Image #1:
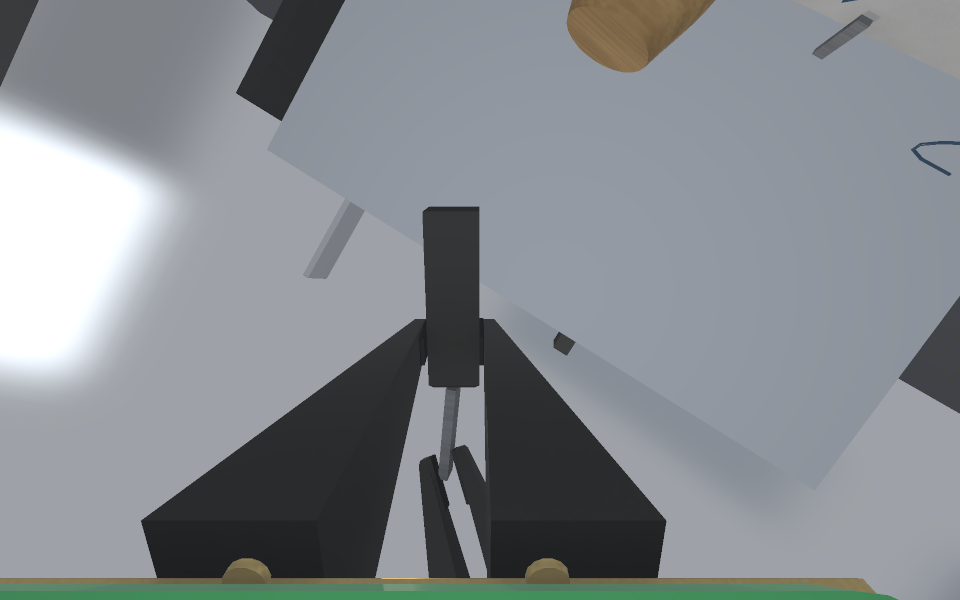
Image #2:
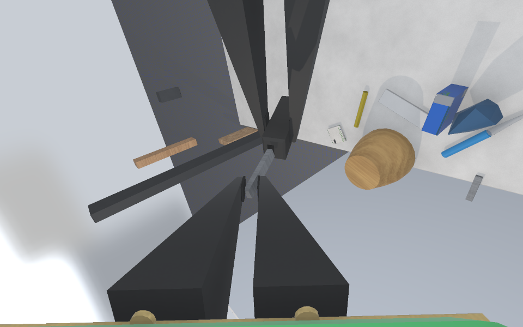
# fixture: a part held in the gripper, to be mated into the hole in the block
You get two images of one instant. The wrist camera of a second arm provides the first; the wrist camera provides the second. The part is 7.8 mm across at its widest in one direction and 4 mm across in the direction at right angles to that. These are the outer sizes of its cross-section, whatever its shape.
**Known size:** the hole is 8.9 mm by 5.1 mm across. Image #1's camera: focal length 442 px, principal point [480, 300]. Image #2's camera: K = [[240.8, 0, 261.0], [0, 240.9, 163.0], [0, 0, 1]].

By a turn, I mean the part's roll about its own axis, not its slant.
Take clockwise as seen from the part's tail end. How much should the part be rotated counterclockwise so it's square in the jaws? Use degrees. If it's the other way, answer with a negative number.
-17.3
